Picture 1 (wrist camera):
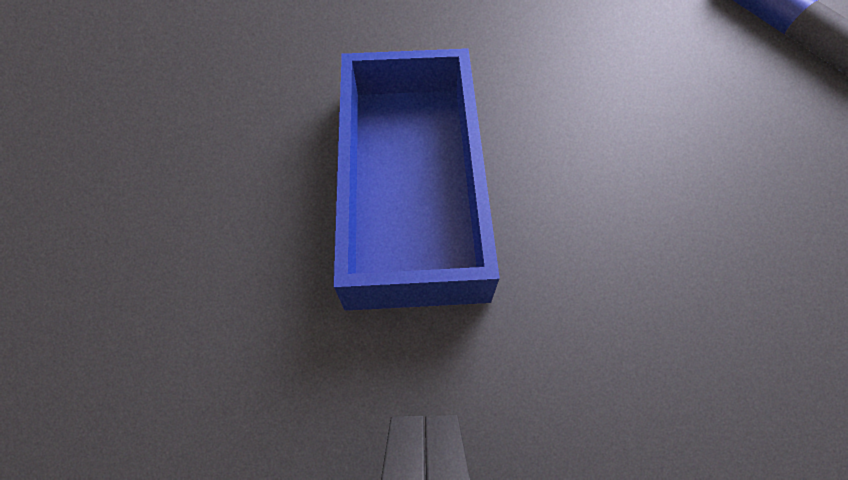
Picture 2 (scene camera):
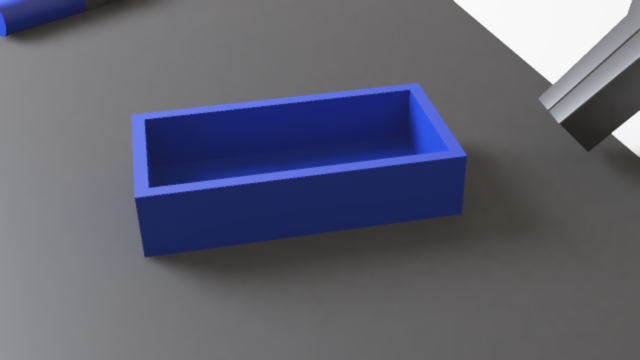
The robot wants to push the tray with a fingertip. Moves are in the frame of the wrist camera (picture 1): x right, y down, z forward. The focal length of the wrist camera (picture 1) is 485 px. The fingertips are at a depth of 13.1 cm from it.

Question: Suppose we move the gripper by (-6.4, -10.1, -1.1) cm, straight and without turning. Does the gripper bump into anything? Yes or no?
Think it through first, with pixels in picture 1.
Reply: Path of the gripper's tip: (424, 442) to (165, 55)
Height above the table: 1.2 cm to 6.9 cm
Nothing is in the way.
Answer: No

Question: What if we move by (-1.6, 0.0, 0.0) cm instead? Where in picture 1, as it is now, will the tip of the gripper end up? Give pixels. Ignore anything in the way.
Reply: (367, 442)

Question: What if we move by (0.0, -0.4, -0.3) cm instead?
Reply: (424, 430)

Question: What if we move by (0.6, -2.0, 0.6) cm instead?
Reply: (444, 363)

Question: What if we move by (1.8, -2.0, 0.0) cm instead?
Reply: (491, 370)
